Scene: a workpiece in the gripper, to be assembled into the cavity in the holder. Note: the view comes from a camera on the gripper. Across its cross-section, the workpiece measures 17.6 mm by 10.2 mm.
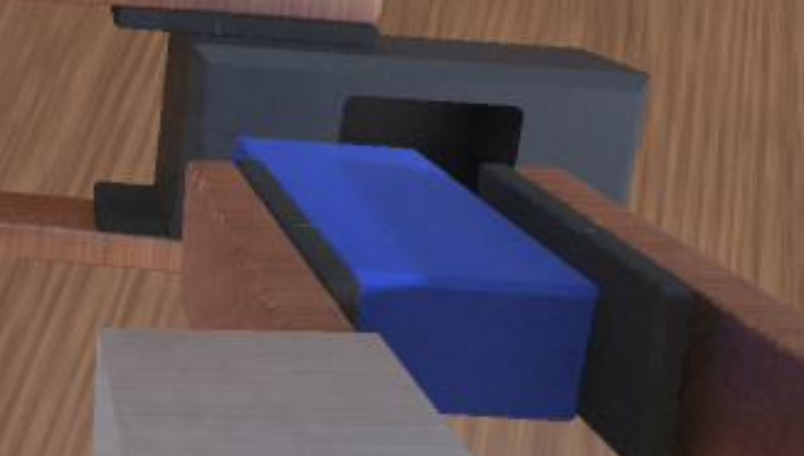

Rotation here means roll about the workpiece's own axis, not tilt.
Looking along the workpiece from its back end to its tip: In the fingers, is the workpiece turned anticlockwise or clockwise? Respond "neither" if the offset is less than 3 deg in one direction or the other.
clockwise
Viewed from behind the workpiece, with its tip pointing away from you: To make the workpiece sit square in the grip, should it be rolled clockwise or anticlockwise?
anticlockwise
